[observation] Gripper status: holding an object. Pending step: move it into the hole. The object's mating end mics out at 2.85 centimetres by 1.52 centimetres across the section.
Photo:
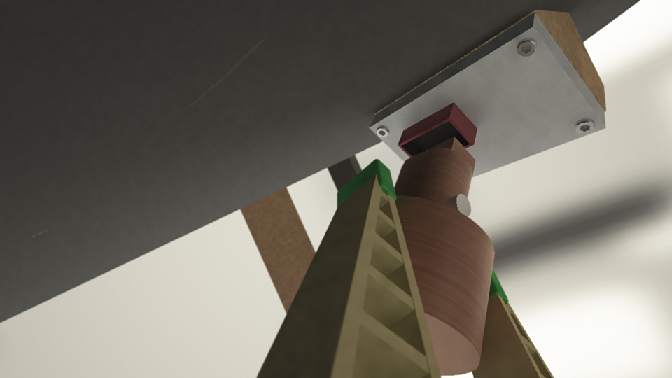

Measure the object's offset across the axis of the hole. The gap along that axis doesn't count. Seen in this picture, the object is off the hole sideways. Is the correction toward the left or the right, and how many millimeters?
Toward the left, 4.1 mm
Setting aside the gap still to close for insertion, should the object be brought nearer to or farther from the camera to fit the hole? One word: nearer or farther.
farther
